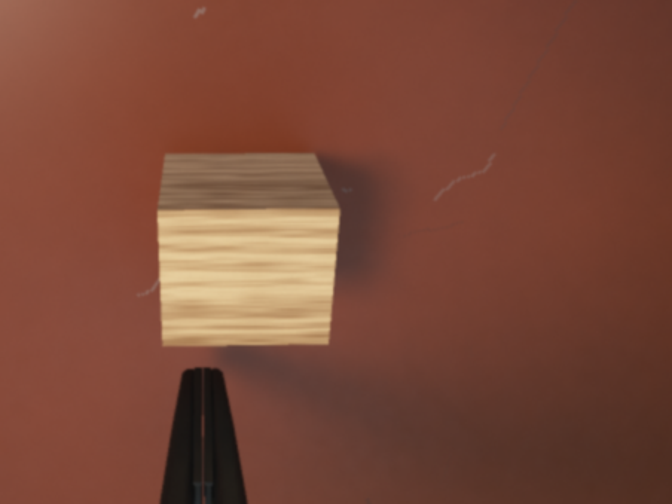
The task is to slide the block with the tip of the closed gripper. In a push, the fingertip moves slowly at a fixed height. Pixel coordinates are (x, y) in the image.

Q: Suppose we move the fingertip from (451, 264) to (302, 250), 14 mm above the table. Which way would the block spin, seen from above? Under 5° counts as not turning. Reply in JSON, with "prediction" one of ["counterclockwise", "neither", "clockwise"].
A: {"prediction": "neither"}

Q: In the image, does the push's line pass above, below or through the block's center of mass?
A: Through it

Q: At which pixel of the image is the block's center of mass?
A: (242, 244)
